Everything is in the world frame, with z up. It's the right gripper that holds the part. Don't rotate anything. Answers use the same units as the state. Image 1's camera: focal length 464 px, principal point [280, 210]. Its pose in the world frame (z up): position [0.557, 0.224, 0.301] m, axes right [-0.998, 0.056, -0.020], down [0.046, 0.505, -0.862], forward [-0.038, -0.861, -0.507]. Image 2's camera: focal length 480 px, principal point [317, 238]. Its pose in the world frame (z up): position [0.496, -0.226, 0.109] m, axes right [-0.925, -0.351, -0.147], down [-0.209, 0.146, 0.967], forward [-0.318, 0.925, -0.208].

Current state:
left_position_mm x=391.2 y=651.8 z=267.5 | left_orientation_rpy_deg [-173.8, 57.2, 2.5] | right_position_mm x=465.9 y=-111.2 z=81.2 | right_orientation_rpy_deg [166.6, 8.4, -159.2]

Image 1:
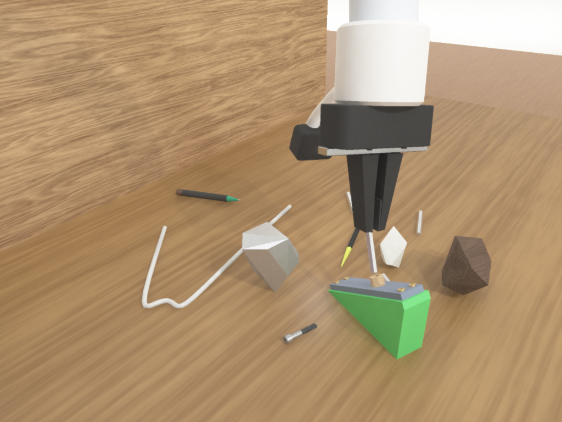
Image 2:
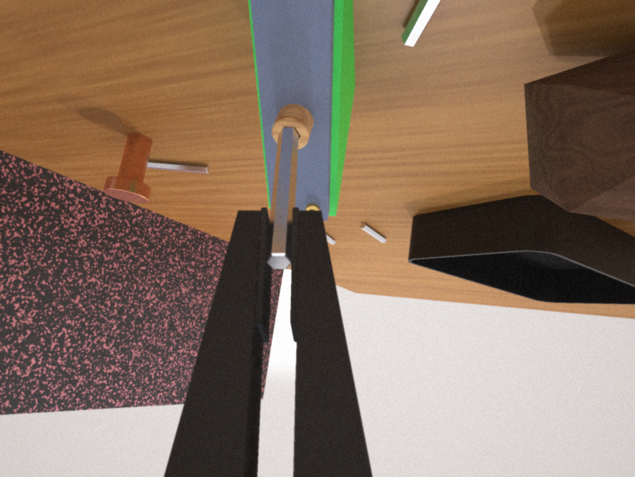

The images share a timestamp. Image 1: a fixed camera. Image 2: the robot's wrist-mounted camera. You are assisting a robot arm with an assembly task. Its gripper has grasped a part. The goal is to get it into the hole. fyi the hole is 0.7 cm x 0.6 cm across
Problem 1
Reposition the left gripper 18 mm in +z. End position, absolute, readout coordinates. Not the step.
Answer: x=391.2 y=651.8 z=285.5
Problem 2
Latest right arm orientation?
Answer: [166.6, 8.4, -159.2]
